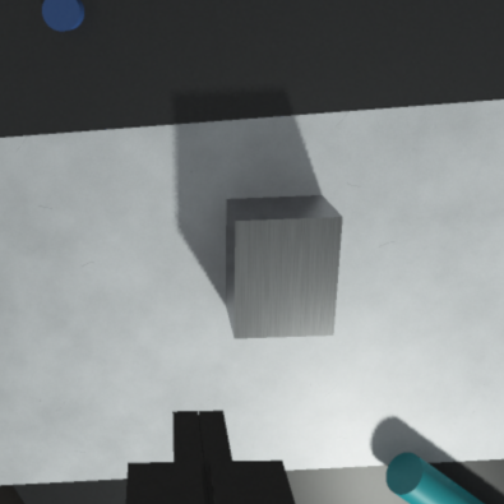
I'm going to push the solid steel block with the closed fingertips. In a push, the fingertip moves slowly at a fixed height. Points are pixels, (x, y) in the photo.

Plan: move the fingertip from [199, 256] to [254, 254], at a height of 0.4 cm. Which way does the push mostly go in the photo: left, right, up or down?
right

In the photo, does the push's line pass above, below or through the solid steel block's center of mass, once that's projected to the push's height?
Through it

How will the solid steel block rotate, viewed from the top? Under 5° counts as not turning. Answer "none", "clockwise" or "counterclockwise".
none
